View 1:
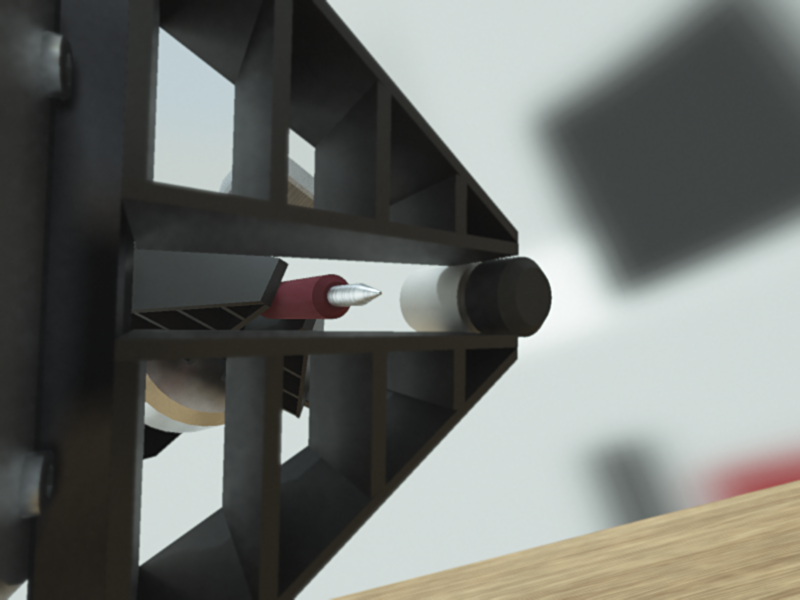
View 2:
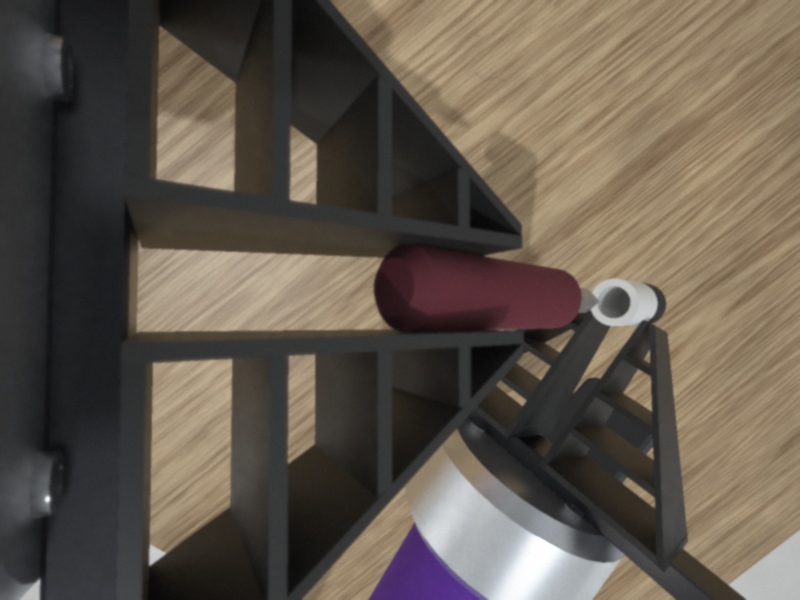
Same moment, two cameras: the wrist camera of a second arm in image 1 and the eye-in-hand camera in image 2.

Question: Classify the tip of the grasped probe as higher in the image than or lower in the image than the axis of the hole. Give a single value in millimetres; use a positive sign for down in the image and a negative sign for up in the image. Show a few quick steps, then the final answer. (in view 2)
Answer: Tip at [597, 301], hole at [613, 302]
Gap along the axis ≈ 15.8 mm
Pushed straight in, it lands at [623, 302]
Its miss has a component of 0.1 px down in the image
Scale that way ≈ 4.07 px/mm
Offset = 0.1 / 4.07 = 0.0 mm
So: 0.0
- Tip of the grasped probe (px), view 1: [380, 293]
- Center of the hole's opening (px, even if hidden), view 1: [425, 300]
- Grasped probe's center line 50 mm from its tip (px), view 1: [285, 300]
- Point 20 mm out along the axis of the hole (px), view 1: [365, 303]
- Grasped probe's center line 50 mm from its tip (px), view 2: [457, 291]
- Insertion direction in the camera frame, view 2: [0.70, 0.03, 0.71]
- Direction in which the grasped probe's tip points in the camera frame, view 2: [0.70, 0.03, 0.71]
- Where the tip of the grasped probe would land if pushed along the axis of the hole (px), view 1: [429, 289]

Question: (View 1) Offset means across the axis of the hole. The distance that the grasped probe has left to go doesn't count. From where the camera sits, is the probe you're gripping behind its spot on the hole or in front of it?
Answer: Behind

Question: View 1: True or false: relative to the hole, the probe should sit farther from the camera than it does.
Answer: False
